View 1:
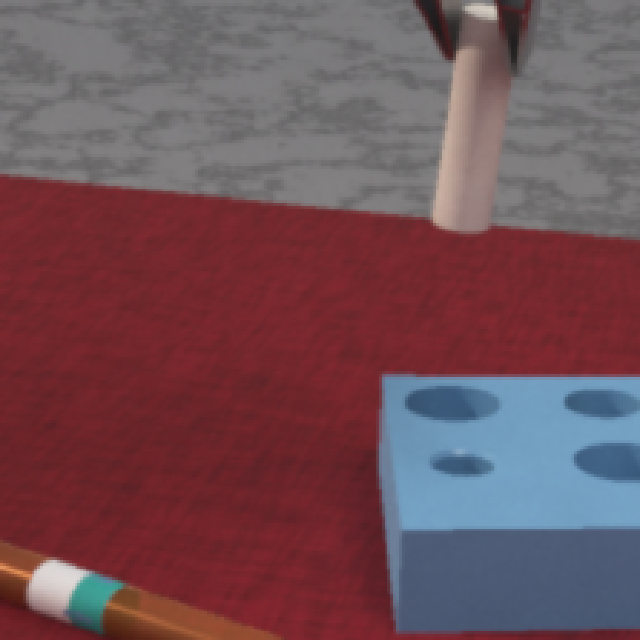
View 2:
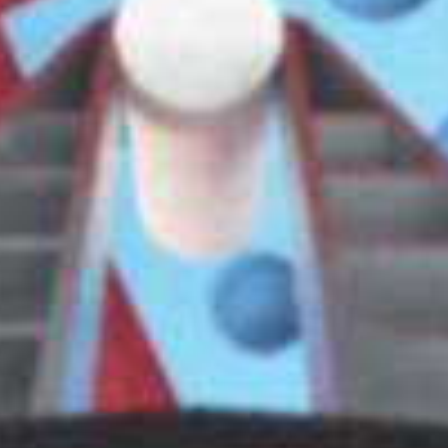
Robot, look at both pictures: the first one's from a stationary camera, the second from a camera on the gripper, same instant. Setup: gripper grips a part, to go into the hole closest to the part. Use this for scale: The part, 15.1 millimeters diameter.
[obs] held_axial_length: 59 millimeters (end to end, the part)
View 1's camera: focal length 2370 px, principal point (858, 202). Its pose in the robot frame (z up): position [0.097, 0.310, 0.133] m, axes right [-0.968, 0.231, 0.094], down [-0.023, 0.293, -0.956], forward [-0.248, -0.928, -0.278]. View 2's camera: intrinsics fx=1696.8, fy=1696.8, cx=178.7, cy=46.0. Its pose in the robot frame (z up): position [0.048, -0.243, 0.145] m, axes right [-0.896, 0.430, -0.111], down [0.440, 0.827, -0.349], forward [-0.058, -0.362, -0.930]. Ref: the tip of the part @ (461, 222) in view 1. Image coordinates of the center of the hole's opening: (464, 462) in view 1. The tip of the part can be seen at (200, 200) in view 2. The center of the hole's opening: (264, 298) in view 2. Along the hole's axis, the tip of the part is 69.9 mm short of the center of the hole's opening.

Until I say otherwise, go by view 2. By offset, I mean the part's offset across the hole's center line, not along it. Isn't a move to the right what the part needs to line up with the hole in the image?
Yes
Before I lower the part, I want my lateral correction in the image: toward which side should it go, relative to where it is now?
The right.
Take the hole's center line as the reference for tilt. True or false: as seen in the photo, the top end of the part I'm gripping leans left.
False
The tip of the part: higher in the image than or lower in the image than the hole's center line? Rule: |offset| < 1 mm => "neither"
lower
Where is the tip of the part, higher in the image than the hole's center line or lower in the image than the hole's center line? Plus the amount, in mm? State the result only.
2.5 mm lower
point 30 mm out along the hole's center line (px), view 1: (469, 361)
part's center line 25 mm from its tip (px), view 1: (474, 135)
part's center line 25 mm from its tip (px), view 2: (199, 140)
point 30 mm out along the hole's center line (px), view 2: (251, 255)
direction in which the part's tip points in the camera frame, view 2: [0.01, 0.35, 0.94]
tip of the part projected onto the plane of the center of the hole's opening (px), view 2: (243, 314)
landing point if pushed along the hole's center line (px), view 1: (449, 463)
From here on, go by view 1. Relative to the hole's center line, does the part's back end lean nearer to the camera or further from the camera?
nearer
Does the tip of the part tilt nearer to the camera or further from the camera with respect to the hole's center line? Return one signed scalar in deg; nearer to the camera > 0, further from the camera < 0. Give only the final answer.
-2
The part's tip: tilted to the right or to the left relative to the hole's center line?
left
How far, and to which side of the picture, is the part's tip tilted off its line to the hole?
5° to the left
